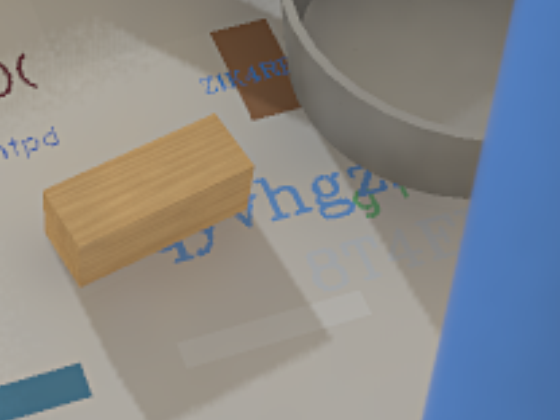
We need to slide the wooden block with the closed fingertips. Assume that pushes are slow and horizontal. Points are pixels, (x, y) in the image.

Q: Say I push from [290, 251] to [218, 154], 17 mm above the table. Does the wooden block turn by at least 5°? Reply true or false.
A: true
